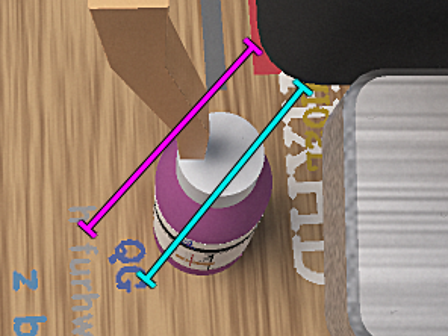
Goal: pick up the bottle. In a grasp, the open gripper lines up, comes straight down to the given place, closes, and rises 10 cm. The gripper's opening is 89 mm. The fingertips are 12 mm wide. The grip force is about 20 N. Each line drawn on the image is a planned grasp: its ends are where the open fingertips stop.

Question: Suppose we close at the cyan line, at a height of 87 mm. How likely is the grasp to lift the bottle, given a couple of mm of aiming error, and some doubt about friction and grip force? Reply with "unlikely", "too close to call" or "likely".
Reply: likely
